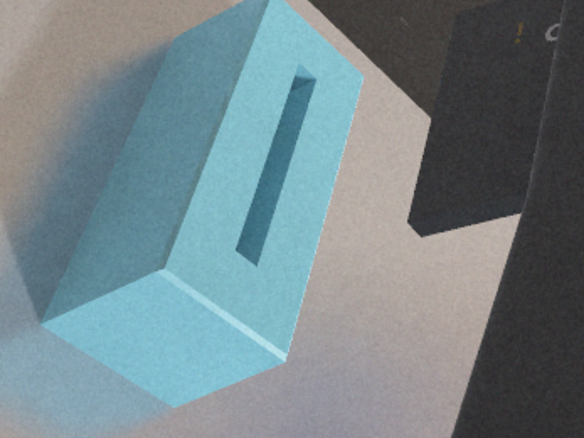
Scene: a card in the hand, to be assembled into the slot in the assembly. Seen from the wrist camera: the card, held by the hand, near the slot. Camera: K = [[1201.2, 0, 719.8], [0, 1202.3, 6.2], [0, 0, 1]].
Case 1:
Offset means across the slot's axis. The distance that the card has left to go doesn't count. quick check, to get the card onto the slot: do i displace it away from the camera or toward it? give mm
away from the camera, 7 mm
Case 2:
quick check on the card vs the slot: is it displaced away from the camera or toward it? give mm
toward the camera, 7 mm
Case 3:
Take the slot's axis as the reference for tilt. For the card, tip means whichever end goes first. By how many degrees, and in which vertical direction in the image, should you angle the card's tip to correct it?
9° down
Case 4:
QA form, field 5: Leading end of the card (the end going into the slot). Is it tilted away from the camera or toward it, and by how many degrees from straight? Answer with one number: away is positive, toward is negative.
-2°
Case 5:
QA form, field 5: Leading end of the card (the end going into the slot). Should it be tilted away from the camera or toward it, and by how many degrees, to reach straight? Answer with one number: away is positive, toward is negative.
2°
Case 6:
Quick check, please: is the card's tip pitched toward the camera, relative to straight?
Yes
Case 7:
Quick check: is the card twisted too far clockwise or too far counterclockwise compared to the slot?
counterclockwise
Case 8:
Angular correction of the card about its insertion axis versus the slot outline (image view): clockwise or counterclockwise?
clockwise
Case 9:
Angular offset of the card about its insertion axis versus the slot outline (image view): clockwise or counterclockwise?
counterclockwise
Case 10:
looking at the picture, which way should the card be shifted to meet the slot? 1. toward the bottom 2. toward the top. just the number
2
